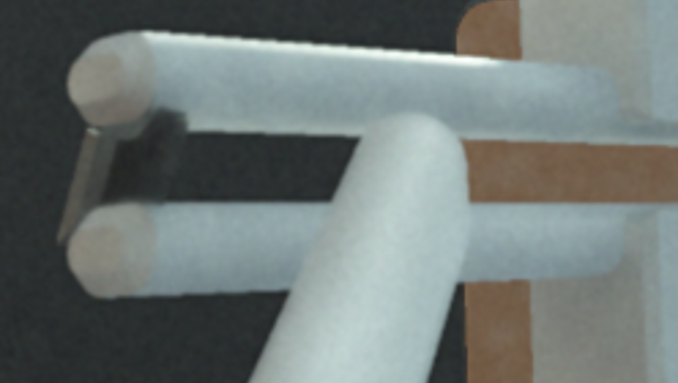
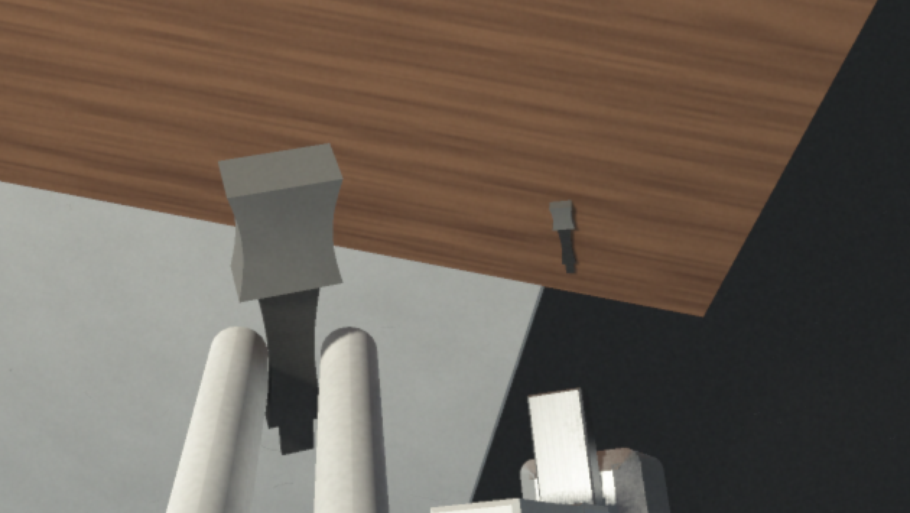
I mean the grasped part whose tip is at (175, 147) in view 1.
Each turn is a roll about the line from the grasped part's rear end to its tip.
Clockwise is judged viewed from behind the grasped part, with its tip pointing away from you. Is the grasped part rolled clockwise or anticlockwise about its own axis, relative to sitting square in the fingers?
anticlockwise

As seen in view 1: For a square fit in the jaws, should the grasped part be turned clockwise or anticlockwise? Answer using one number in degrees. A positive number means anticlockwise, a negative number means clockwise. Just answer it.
14

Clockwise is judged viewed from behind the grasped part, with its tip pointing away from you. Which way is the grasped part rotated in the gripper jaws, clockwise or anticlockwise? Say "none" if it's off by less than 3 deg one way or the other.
anticlockwise
